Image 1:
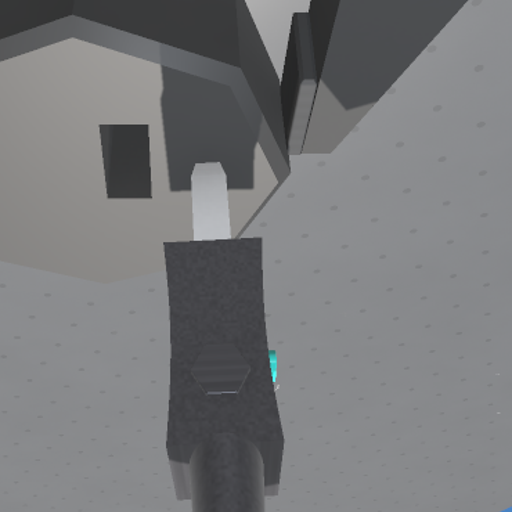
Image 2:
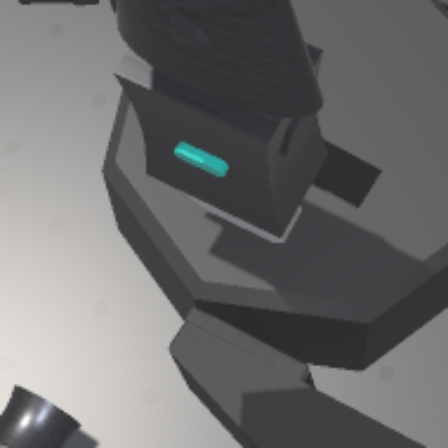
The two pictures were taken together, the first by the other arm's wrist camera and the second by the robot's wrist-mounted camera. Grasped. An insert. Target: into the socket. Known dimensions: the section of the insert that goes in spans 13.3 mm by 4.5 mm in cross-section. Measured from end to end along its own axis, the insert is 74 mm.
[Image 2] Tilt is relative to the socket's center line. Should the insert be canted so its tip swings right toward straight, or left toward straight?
Left
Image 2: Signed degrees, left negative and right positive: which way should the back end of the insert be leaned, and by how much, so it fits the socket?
+2°
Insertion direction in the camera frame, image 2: [-0.02, 0.54, 0.84]
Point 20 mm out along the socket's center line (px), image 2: (321, 86)
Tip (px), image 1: (208, 184)
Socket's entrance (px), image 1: (126, 163)
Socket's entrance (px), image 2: (318, 162)
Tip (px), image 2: (247, 216)
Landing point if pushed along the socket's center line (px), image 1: (208, 181)
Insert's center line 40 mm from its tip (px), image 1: (227, 485)
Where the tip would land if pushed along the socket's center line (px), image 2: (247, 217)
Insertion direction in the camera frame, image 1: [0.00, -0.74, 0.67]
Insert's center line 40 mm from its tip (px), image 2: (217, 55)
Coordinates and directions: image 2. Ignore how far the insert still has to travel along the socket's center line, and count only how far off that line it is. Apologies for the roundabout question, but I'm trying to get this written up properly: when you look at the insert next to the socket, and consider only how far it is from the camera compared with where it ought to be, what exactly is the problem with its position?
It's too close to the camera
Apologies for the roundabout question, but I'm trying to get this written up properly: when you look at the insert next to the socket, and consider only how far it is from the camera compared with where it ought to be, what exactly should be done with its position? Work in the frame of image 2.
Move it farther from the camera
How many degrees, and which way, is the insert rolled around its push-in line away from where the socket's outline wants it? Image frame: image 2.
3° counterclockwise.
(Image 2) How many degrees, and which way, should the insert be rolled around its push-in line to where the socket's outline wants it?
3° clockwise.
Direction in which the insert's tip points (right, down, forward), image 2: [0.02, 0.54, 0.84]
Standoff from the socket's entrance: 0.6 mm
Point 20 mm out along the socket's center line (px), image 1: (118, 291)
